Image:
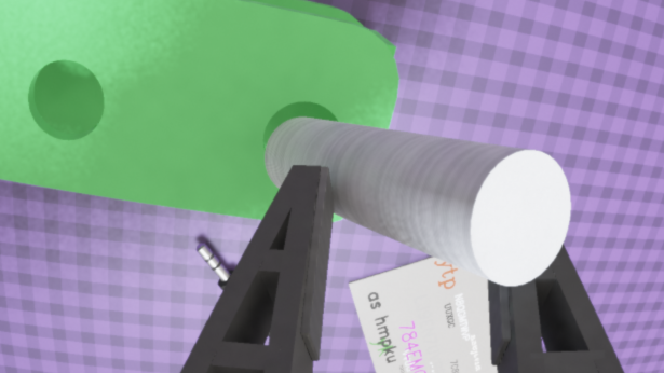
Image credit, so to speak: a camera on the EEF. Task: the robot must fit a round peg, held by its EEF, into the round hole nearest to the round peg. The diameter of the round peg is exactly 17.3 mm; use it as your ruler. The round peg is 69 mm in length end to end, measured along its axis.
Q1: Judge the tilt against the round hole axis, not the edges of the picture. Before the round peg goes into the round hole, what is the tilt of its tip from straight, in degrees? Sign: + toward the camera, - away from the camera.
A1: -8°
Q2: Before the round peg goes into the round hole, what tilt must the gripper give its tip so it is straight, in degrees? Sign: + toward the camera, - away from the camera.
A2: +8°
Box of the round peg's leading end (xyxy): [264, 117, 336, 194]
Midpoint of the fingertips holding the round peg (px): [409, 189]
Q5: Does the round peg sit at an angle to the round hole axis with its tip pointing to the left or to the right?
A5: Left
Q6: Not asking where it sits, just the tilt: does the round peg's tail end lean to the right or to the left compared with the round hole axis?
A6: Right
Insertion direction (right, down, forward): [-0.30, -0.36, 0.88]
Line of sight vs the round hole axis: 21 degrees
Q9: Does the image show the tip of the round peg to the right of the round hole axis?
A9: No
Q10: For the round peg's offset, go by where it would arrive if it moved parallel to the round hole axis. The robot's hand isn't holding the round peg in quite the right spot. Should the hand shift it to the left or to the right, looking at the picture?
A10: It should shift it to the right.
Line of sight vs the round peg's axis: 24 degrees
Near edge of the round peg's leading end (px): [288, 120]
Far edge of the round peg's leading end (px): [314, 191]
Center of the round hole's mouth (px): [303, 140]
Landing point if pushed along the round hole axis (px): [297, 143]
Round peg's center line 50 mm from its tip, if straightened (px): [341, 282]
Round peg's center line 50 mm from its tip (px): [435, 194]
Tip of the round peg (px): [301, 156]
